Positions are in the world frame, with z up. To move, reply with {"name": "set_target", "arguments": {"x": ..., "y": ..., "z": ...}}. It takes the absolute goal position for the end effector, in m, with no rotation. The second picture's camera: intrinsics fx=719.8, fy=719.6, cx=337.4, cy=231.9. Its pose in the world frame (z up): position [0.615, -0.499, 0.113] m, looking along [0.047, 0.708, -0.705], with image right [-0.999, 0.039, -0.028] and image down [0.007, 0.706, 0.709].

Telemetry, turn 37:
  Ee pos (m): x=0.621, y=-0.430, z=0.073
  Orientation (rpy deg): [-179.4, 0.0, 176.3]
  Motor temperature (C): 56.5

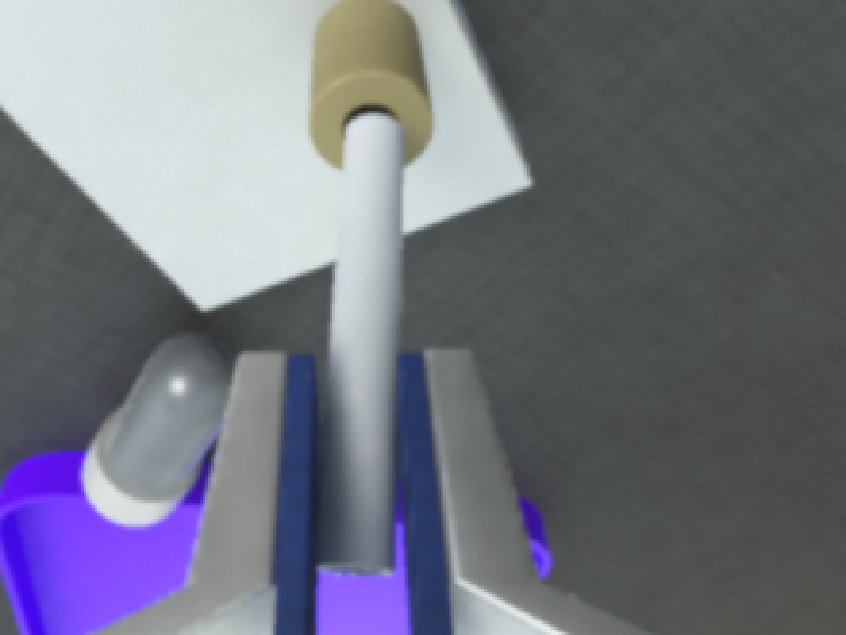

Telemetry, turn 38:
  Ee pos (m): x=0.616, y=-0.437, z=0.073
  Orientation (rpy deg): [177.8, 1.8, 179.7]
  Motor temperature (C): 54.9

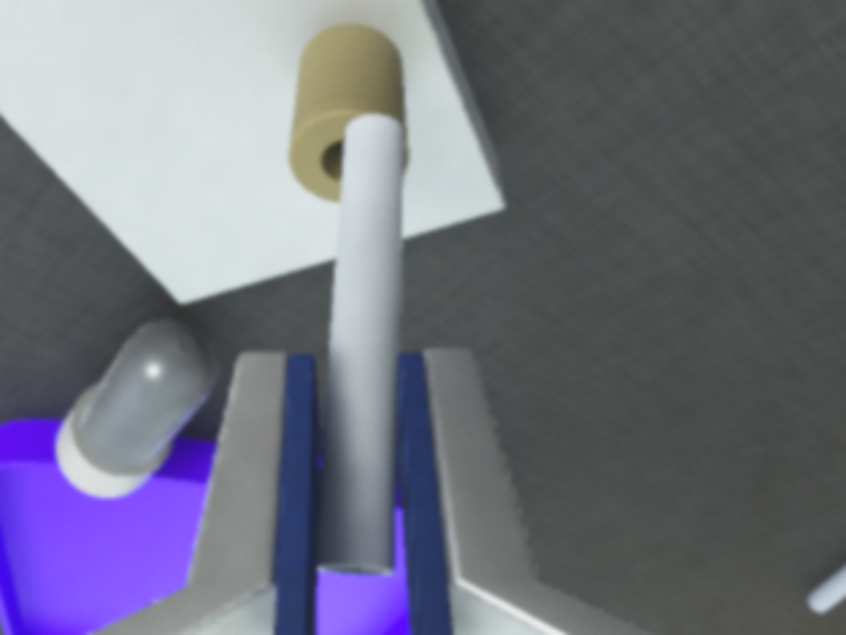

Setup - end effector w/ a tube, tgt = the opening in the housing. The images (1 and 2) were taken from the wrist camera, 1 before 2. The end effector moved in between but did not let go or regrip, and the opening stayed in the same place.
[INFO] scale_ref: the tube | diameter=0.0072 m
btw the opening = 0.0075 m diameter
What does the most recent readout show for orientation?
[177.8, 1.8, 179.7]
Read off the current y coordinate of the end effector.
-0.437 m
